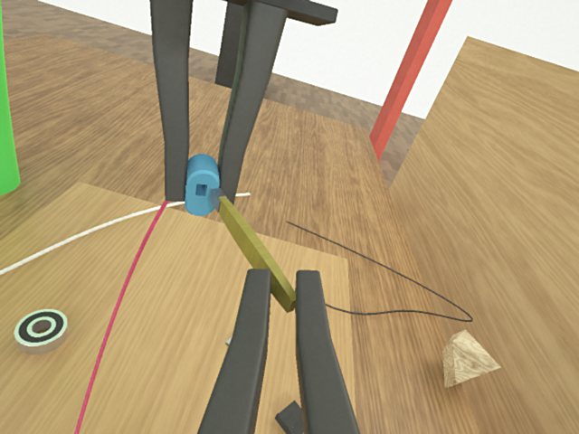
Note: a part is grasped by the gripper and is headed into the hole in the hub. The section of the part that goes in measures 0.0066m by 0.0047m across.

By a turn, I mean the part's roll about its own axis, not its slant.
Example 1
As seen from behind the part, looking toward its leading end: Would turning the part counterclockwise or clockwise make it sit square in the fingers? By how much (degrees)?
counterclockwise, 17 degrees
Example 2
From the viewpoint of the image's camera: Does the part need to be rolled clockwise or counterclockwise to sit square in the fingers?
counterclockwise
